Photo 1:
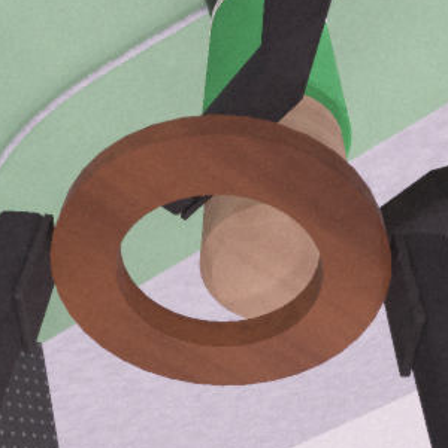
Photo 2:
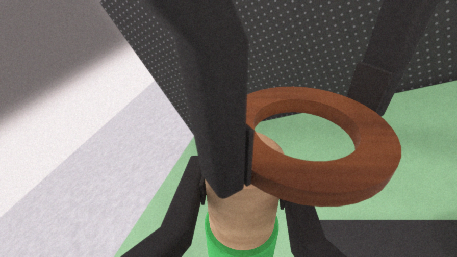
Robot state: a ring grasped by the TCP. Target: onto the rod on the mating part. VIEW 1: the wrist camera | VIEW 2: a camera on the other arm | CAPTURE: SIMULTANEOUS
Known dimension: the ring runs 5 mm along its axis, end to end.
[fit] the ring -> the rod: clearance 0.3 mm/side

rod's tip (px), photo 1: x=283, y=276
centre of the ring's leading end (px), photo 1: x=219, y=252
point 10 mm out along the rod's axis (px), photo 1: x=286, y=327
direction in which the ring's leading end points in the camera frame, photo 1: [0.06, -0.56, 0.83]
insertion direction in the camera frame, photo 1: [0.07, -0.56, 0.83]
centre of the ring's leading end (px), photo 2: x=301, y=138
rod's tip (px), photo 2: x=244, y=151
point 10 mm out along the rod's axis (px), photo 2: x=245, y=124
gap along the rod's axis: 8.9 mm
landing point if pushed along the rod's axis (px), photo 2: x=296, y=163
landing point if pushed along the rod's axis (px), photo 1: x=221, y=209
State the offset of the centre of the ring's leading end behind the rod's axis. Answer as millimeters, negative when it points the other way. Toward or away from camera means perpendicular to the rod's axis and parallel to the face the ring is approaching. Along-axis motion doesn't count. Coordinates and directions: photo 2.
-1.8
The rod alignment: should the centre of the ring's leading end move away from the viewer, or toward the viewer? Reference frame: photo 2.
away
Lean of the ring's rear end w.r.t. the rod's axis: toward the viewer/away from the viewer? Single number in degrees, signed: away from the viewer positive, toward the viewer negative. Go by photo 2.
0
